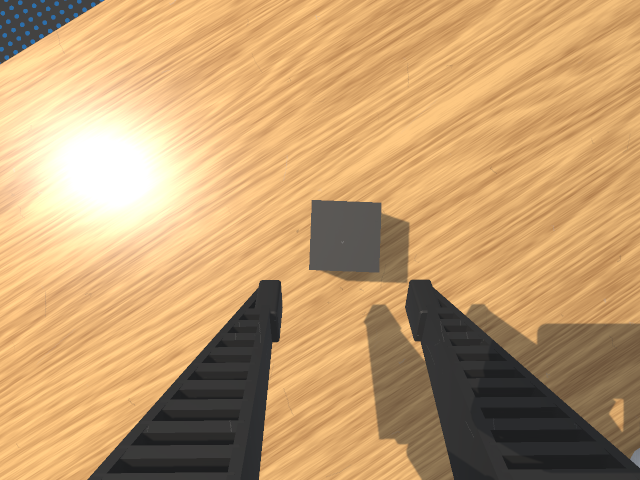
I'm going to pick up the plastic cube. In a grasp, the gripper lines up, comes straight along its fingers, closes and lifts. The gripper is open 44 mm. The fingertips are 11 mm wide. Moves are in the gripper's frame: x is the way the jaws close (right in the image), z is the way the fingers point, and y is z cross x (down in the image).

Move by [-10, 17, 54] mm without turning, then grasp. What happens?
A finger hits the plastic cube on the way in.
